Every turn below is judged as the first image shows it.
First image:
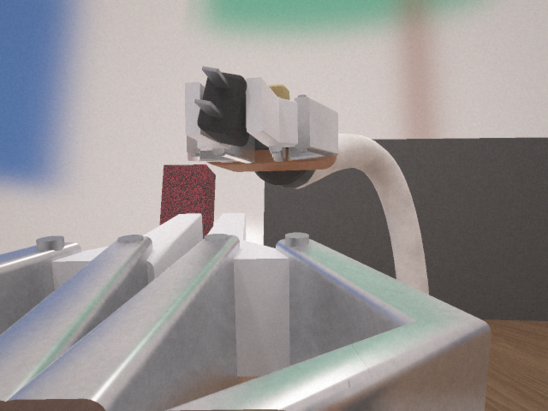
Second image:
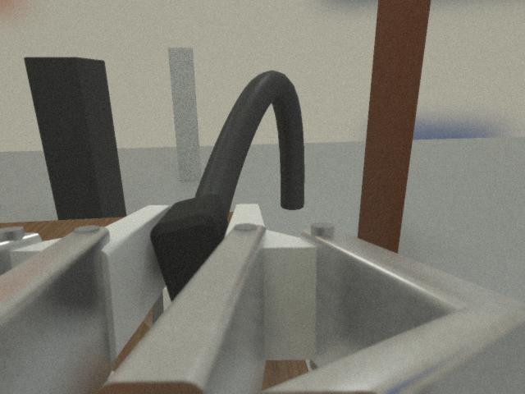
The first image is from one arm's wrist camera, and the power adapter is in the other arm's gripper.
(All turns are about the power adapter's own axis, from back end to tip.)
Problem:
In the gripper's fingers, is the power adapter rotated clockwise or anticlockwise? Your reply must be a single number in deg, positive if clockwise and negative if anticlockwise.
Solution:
12.9

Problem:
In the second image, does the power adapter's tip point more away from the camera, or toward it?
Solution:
Away
